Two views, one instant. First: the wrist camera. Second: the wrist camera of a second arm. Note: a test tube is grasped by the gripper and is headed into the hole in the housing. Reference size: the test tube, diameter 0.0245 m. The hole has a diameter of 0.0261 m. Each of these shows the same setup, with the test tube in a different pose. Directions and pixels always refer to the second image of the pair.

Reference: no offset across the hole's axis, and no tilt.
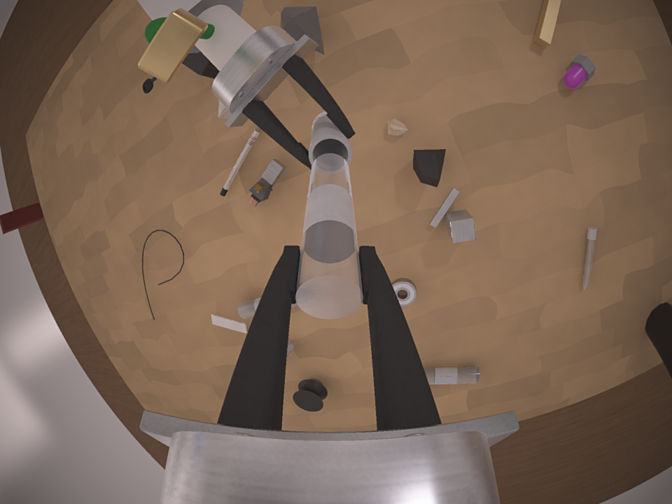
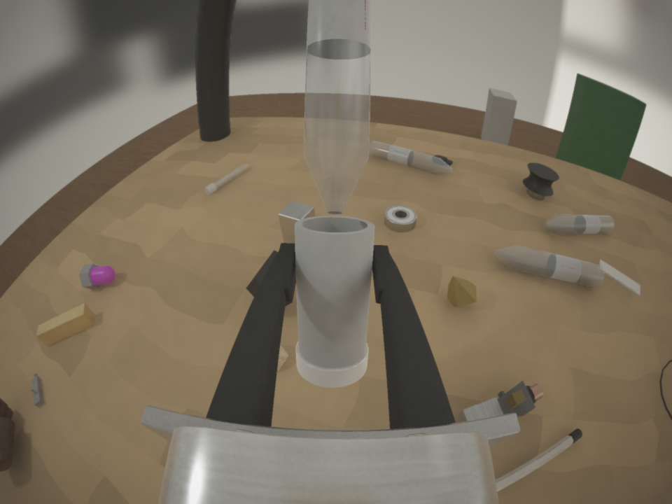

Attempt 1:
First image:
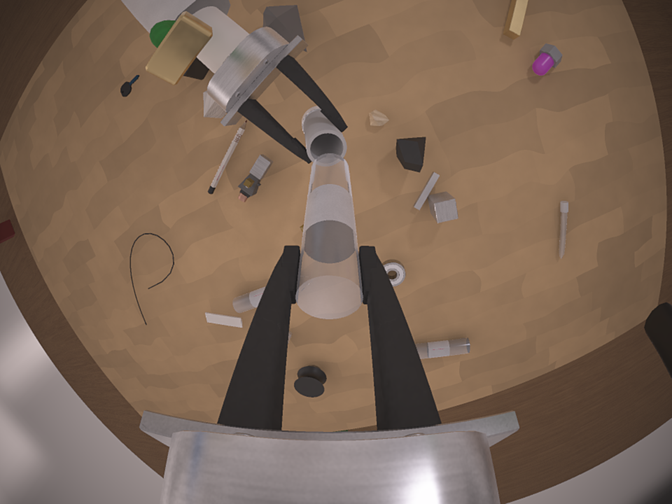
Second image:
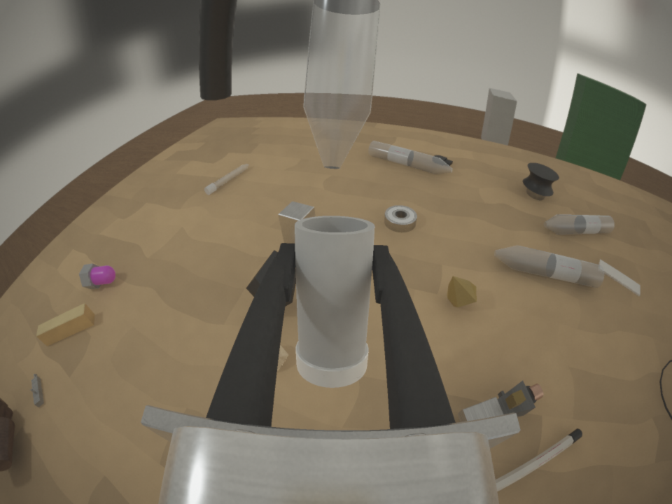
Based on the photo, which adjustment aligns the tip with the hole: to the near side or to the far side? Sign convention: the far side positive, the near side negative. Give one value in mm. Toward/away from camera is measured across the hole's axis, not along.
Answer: 1.4
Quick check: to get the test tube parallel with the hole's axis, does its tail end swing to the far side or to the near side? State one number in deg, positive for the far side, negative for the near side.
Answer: 6
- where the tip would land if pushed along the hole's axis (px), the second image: (330, 224)
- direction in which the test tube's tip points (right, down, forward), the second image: [-0.09, 0.90, 0.42]

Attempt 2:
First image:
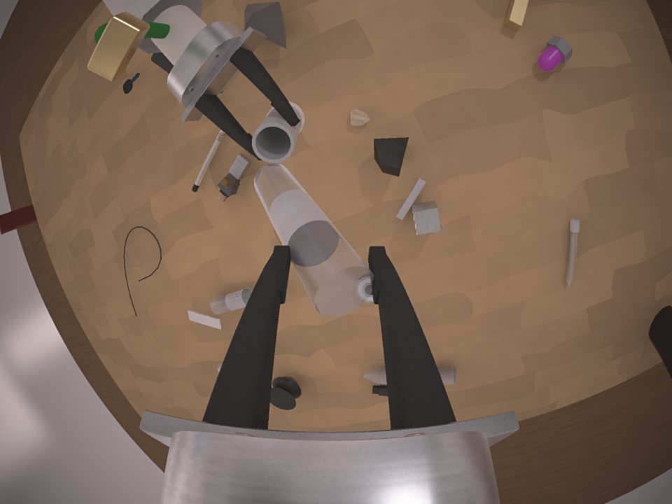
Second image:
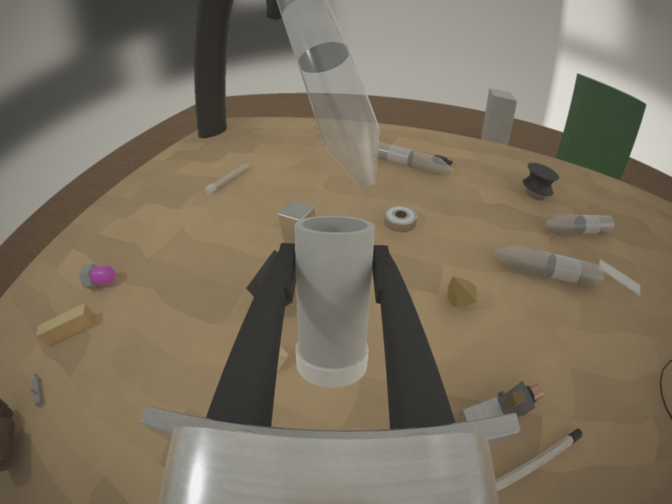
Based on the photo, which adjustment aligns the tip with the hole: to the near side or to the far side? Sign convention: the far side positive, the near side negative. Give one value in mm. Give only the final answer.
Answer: -8.0
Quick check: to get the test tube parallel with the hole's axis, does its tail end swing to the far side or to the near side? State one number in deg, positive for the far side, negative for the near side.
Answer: -15
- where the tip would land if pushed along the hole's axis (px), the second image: (366, 220)
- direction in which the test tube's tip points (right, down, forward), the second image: [0.29, 0.96, 0.05]

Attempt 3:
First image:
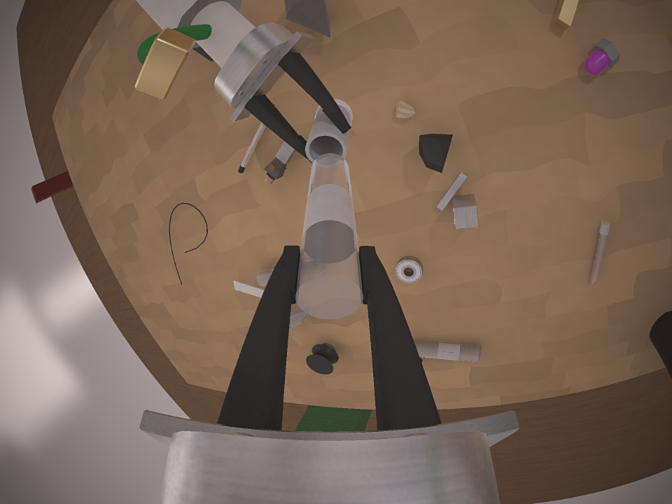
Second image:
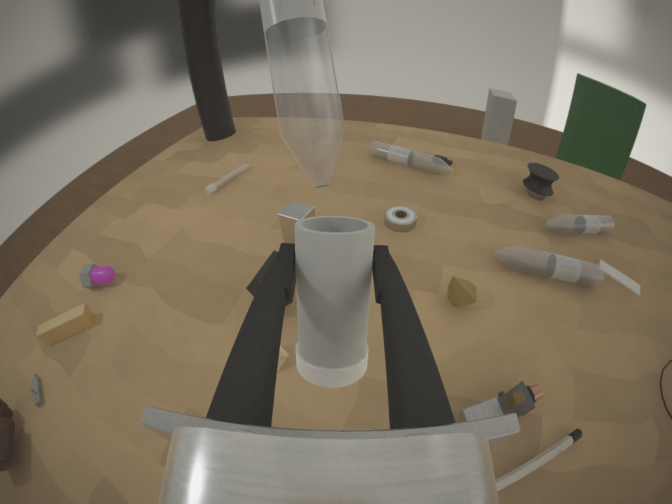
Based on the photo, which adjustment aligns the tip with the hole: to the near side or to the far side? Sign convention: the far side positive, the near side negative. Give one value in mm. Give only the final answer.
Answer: -2.0
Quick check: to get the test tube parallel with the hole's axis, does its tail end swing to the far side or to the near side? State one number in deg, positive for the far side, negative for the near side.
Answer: 1
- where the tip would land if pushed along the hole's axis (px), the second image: (321, 222)
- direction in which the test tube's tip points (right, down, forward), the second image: [0.16, 0.93, 0.34]

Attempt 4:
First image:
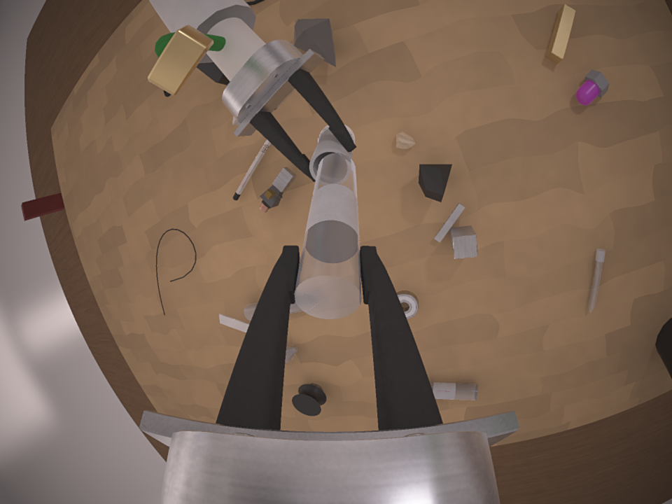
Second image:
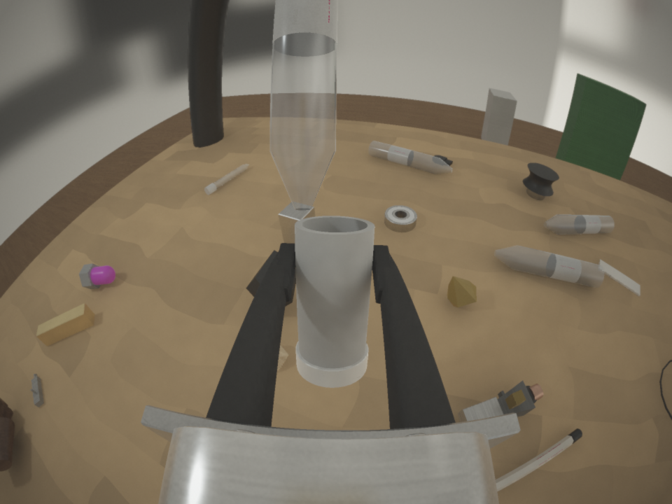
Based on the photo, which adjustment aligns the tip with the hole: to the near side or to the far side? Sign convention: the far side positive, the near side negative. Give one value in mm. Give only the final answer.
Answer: 3.1
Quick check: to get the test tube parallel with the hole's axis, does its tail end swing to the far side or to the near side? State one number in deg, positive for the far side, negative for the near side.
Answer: -3
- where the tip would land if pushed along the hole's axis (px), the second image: (302, 225)
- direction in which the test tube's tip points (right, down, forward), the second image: [-0.01, 0.96, 0.27]
